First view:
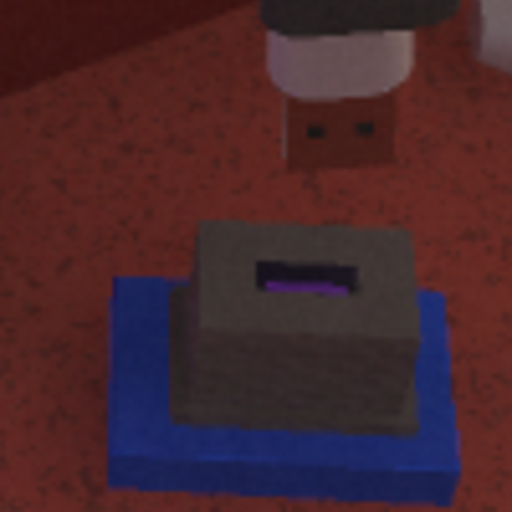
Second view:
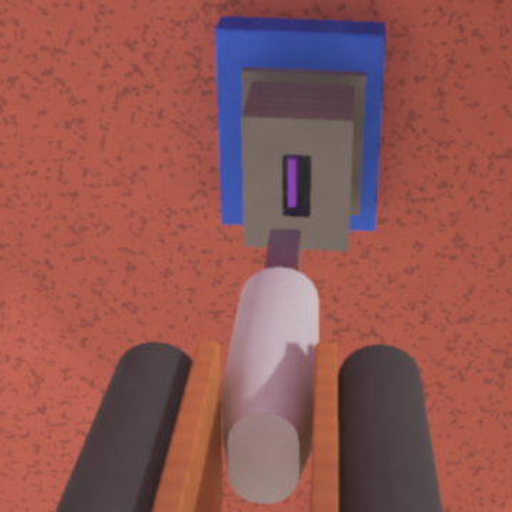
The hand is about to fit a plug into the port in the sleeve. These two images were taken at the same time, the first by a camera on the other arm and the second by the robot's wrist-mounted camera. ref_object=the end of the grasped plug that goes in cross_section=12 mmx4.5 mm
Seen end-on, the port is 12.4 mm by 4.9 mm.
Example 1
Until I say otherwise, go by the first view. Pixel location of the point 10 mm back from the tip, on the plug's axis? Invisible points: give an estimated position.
[340, 85]

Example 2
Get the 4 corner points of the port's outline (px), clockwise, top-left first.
[255, 260], [358, 266], [360, 295], [256, 290]

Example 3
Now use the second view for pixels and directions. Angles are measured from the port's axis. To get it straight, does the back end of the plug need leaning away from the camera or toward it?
Away from the camera

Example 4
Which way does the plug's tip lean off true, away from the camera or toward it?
Away

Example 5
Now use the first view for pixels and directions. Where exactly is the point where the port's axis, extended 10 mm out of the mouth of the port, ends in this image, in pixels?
[320, 215]

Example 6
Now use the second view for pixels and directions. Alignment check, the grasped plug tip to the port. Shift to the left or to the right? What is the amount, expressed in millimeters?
left, 0.1 mm

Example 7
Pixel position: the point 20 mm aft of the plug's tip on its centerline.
[274, 359]

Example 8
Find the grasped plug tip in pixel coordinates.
[285, 265]

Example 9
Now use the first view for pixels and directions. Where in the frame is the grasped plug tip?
[338, 157]

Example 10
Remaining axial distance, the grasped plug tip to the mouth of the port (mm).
18.8 mm

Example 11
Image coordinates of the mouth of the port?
[307, 278]

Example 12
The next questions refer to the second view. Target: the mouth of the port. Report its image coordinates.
[296, 186]

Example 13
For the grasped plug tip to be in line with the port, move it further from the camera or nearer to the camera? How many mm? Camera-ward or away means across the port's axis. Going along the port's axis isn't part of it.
nearer, 0.8 mm

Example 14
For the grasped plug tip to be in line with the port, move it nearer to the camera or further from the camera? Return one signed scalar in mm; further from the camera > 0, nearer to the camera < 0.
-0.8

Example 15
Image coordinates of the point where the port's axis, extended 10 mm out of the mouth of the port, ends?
[291, 223]

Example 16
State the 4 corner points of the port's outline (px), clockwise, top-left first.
[282, 154], [311, 155], [310, 217], [282, 216]

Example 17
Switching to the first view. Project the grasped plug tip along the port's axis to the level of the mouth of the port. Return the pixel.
[314, 278]

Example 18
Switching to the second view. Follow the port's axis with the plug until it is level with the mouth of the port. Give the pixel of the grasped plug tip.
[296, 190]

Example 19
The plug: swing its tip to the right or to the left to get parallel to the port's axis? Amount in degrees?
right, 1 degree

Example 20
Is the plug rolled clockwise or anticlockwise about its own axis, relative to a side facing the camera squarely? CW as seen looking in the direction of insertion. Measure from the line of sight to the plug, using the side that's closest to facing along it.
anticlockwise
